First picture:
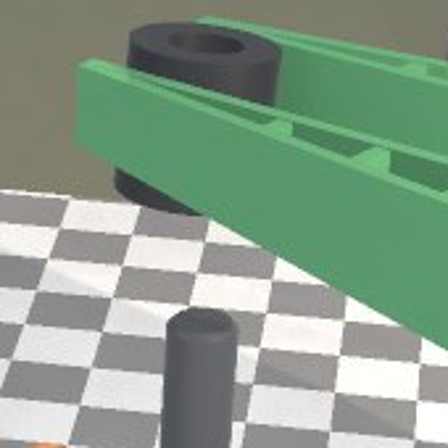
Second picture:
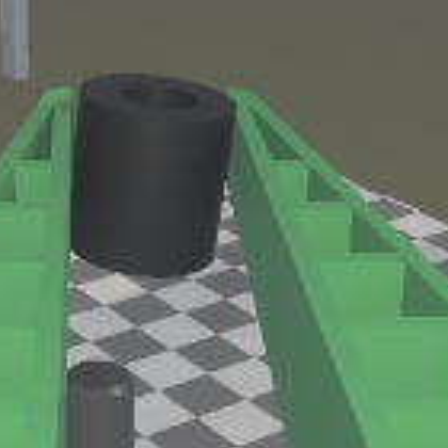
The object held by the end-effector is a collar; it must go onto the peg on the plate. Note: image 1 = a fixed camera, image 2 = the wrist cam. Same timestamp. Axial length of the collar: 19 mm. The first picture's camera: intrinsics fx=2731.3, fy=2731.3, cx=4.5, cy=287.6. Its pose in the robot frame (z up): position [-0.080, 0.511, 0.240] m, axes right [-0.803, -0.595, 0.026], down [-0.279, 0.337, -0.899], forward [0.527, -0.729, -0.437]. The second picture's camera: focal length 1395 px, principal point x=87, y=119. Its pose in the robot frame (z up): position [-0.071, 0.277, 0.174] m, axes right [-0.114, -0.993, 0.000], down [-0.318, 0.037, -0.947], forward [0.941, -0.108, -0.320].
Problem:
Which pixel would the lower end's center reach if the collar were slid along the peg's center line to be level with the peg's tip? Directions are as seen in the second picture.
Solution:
x=137, y=344
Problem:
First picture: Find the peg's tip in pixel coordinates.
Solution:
x=203, y=320
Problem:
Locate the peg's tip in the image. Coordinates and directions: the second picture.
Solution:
x=97, y=374
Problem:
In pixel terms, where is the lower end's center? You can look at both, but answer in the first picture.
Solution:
x=187, y=192
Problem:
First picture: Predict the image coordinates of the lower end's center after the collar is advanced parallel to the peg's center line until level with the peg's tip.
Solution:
x=182, y=289
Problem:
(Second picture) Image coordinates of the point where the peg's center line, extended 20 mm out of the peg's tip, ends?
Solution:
x=98, y=215
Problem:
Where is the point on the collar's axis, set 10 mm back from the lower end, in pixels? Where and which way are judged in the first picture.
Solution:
x=197, y=113
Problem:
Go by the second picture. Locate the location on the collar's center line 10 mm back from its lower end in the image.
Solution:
x=149, y=167
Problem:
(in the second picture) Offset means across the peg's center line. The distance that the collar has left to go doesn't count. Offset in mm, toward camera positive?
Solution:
-7 mm
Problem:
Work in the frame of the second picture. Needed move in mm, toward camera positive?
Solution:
7 mm
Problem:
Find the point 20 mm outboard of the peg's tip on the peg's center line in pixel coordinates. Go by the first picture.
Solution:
x=213, y=167
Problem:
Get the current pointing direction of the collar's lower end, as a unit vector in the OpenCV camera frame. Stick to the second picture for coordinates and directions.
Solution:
[-0.12, 0.95, 0.30]
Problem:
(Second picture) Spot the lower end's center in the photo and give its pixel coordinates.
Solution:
x=138, y=246
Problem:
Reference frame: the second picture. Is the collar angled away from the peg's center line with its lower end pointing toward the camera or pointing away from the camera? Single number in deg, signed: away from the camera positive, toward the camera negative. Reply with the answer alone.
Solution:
-1.4
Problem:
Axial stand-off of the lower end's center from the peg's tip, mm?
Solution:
13 mm
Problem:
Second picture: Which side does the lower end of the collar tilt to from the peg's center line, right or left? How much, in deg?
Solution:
6.6° left
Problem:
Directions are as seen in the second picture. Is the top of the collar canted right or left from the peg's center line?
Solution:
Right
